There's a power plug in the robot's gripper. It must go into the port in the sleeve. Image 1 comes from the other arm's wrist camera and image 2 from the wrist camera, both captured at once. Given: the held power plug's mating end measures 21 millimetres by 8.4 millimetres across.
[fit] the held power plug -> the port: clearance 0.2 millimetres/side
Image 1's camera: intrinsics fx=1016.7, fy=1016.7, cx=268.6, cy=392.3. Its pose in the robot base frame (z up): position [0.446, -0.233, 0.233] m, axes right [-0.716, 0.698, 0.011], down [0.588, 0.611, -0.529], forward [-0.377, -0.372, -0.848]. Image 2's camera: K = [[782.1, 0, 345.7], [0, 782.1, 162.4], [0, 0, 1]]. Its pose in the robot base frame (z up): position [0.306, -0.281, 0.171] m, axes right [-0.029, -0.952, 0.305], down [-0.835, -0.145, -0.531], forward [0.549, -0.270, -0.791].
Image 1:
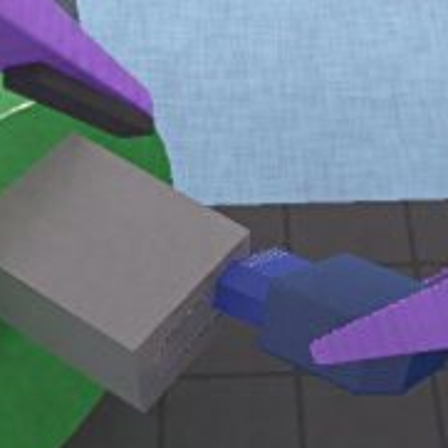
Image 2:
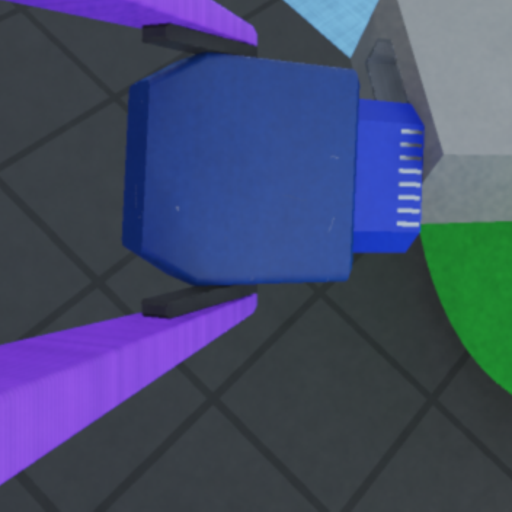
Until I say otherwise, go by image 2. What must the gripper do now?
Tilt the power plug's tail end 3° toward the bottom of the picture and 8° further from the camera, pivoting on its tip. Twist it 32° anticlockwise, as seen from its tail end. Shift the power plug 11 mm toward the top of the picture and 8 mm further from the camera. Then guide it straight in.
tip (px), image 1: (247, 274)
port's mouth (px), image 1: (196, 322)
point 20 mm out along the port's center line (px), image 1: (287, 377)
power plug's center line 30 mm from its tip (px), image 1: (388, 335)
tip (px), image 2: (406, 177)
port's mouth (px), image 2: (390, 100)
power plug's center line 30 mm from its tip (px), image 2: (204, 168)
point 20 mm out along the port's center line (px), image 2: (263, 95)
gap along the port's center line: 1 mm
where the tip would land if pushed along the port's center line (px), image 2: (413, 177)
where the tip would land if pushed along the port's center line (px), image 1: (243, 272)
